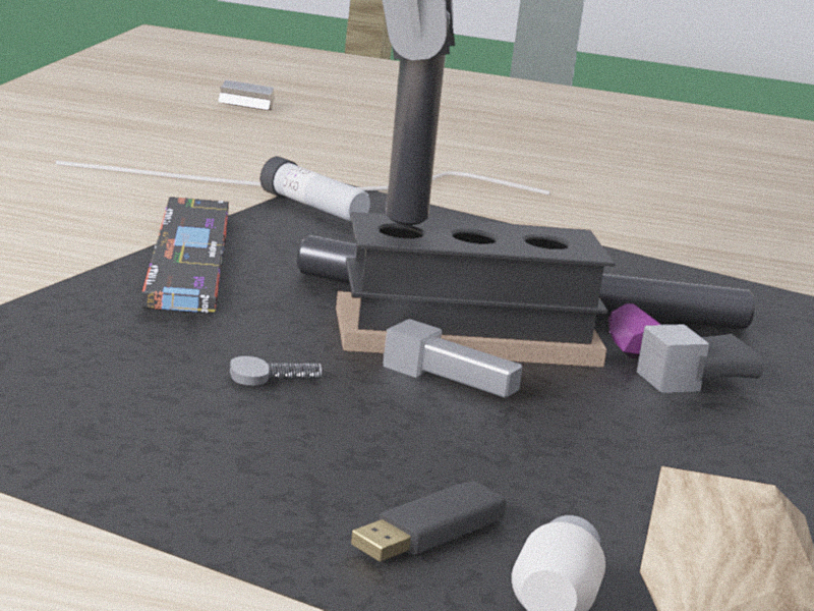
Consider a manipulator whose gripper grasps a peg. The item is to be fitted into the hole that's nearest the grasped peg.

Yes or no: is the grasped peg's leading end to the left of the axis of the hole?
No
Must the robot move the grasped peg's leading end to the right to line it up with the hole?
No
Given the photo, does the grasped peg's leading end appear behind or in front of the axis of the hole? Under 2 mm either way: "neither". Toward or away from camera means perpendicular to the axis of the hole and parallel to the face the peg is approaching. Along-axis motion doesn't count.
Behind
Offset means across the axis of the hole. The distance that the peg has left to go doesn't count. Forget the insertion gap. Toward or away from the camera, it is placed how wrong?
Too far away from the camera
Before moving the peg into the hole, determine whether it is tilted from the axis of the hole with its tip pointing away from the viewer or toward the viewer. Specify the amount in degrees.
Away, 7 degrees
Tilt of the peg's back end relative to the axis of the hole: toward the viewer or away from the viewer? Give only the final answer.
Toward
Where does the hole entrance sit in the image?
(401, 230)
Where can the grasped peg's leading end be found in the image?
(406, 218)
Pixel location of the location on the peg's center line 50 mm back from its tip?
(418, 95)
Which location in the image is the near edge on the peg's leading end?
(405, 225)
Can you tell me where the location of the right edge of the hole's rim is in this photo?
(423, 233)
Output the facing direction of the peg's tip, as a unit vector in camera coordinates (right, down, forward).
[-0.09, 0.89, 0.45]
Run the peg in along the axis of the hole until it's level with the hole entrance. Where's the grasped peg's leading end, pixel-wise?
(405, 227)
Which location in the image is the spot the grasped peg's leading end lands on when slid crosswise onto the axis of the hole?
(402, 221)
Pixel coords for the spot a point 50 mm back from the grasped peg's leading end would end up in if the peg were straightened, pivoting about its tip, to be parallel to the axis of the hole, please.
(421, 91)
